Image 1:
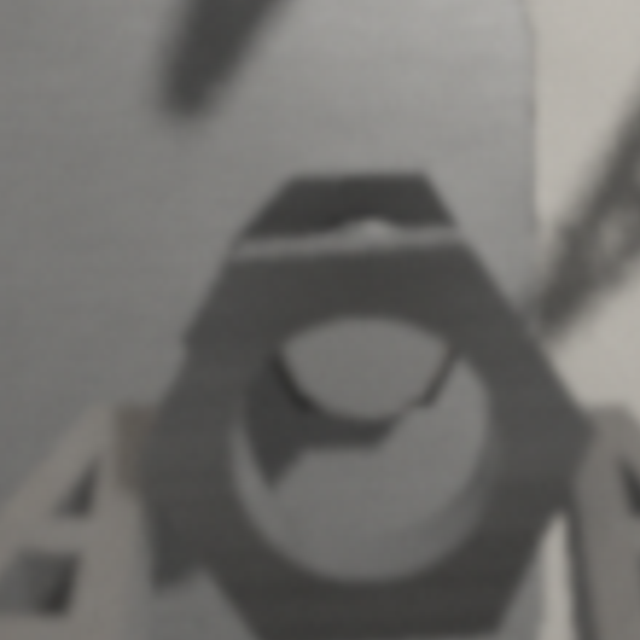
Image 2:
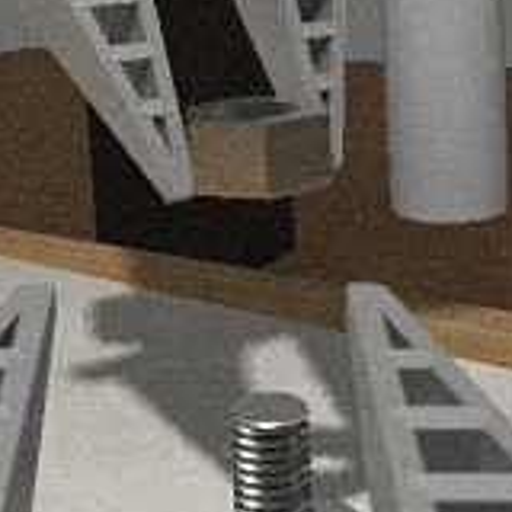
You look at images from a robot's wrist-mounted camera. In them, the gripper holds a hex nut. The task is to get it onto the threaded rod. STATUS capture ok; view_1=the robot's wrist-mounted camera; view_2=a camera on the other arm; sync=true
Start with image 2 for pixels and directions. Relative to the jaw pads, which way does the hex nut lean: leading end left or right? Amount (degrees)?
0 degrees
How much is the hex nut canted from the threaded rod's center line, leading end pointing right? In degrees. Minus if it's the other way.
0
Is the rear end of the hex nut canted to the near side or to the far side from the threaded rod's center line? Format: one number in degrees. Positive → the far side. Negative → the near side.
0
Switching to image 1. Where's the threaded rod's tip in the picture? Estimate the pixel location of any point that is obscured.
[363, 336]
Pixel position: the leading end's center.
[364, 417]
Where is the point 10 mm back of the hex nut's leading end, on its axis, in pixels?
[365, 441]
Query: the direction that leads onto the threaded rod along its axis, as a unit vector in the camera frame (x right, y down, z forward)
[0.00, -0.01, 1.00]
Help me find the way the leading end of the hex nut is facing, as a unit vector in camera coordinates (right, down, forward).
[0.00, -0.01, 1.00]
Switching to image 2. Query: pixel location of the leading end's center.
[258, 180]
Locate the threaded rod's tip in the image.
[268, 407]
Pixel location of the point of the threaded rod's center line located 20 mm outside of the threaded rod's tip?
[264, 310]
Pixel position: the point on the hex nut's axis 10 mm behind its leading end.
[256, 128]
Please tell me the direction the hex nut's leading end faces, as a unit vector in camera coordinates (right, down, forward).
[0.05, 0.98, 0.19]
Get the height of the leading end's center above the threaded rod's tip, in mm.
45.8
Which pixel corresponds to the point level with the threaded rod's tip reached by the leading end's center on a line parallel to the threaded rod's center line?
[269, 406]
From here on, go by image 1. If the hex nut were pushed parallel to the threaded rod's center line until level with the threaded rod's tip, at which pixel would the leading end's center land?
[362, 336]
